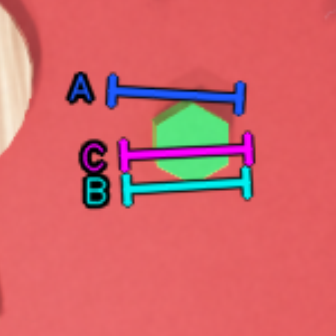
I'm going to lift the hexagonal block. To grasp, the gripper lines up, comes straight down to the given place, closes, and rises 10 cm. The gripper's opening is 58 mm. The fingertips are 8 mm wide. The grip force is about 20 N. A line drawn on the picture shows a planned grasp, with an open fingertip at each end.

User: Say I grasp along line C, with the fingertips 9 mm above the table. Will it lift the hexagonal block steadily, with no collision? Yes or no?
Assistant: Yes
